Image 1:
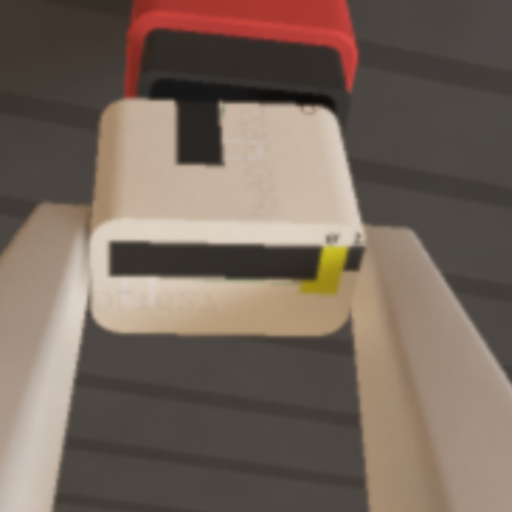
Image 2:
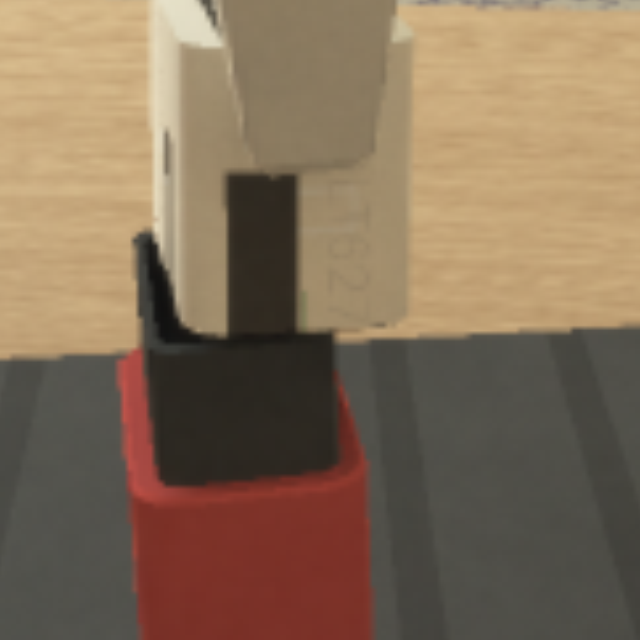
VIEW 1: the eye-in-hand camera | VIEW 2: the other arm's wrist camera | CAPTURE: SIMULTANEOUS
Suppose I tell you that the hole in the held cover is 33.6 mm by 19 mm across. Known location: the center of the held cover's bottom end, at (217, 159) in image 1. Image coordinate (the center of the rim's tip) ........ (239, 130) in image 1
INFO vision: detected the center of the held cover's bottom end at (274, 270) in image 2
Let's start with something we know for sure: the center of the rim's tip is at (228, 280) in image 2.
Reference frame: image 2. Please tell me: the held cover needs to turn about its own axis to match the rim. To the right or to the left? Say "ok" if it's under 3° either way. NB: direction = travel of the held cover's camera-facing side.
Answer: ok
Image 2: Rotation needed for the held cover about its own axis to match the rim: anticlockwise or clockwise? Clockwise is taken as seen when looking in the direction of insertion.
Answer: Clockwise
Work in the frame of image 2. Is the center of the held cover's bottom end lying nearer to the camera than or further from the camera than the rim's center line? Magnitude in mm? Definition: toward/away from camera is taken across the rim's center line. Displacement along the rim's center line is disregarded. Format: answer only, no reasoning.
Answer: Nearer, 2.6 mm
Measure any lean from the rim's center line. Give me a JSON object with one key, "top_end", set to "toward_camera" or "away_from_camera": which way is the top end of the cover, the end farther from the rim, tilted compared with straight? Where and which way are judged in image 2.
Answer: {"top_end": "away_from_camera"}
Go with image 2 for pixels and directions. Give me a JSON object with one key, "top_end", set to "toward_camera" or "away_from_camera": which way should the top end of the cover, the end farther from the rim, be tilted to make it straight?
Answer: {"top_end": "toward_camera"}
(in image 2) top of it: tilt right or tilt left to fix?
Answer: left
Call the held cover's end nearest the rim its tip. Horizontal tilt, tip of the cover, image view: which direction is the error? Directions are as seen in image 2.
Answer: Left
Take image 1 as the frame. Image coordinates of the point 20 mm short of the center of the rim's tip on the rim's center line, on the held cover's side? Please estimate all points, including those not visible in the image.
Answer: (240, 207)
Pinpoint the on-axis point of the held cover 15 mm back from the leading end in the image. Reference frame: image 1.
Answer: (221, 222)
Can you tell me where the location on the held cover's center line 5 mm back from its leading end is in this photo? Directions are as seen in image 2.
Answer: (274, 222)
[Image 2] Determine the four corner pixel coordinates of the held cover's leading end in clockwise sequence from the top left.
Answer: (149, 221), (349, 211), (418, 327), (185, 340)
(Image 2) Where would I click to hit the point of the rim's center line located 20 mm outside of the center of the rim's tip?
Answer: (217, 93)
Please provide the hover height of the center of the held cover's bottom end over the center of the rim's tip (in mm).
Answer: 1.9 mm
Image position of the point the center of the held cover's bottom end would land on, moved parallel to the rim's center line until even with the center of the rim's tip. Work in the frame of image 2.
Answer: (275, 288)
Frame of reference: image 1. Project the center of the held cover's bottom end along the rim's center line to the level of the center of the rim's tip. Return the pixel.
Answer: (217, 152)
